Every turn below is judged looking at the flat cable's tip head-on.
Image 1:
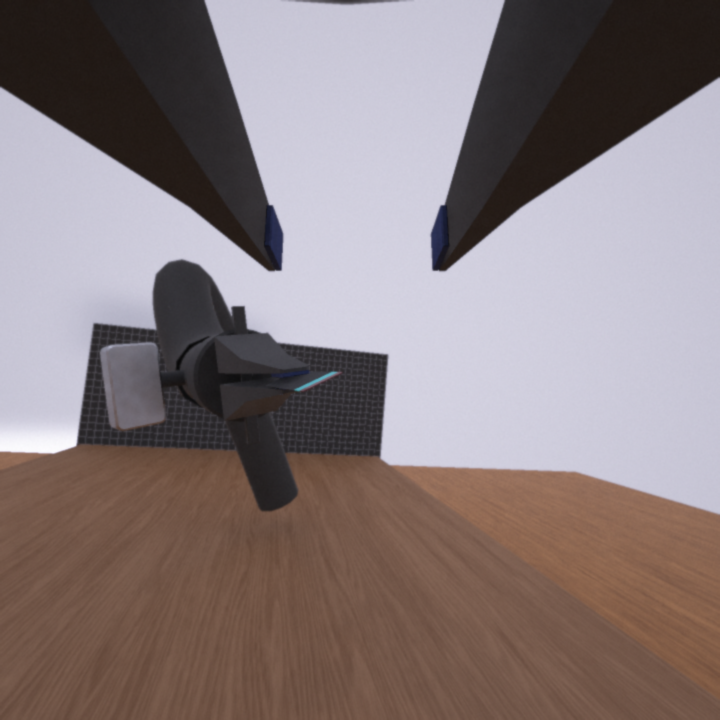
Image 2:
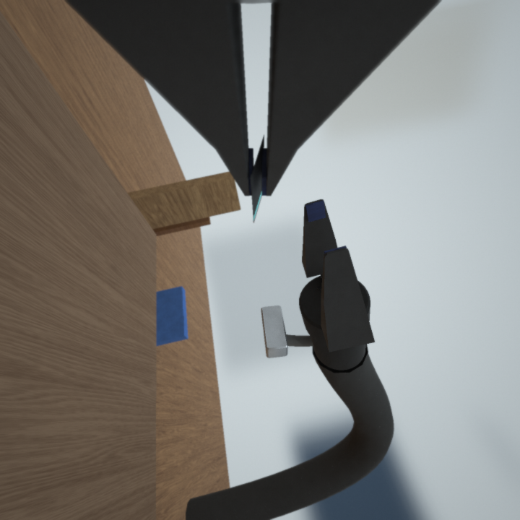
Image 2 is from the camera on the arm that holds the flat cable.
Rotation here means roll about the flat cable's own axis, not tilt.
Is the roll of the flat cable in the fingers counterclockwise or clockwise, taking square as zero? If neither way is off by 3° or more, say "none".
Counterclockwise

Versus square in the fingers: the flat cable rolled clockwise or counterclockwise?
Counterclockwise
